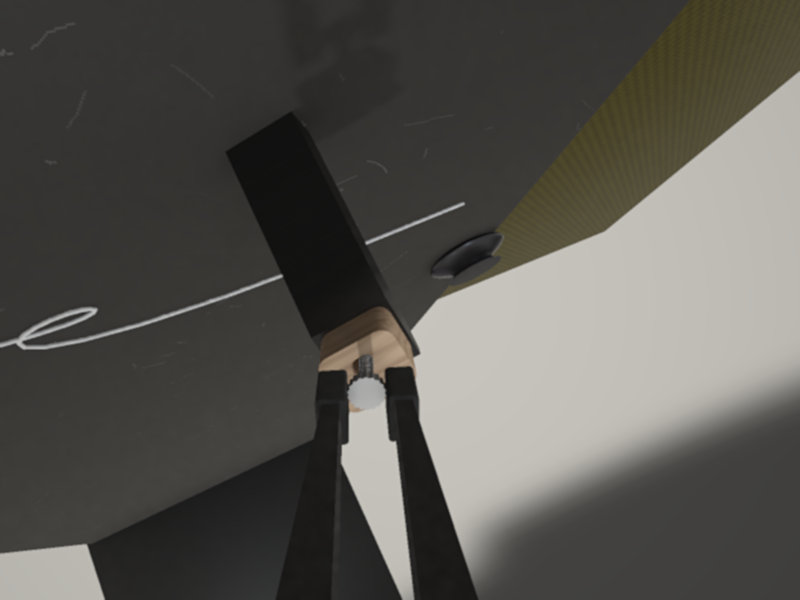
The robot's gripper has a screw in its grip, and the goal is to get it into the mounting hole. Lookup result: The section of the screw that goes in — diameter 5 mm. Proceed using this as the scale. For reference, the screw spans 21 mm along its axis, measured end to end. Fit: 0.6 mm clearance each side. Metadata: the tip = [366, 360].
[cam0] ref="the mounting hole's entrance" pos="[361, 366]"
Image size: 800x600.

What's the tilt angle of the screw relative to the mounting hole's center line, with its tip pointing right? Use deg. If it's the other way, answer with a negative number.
0.9
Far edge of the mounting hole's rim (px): [361, 374]
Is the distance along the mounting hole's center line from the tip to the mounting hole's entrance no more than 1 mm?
Yes
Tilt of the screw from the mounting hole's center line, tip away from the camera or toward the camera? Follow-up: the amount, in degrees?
Toward, 1.0 deg
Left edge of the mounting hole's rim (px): [352, 366]
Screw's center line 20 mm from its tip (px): [366, 391]
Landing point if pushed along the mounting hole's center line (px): [366, 359]
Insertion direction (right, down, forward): [-0.08, -0.38, 0.92]
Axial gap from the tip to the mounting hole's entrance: 0.2 mm
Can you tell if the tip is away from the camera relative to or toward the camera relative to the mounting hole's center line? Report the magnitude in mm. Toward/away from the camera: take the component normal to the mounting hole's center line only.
Toward, 2.5 mm
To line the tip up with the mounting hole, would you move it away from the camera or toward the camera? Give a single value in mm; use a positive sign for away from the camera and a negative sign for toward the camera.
2.5
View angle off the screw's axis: 29.4 deg
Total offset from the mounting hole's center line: 3.1 mm
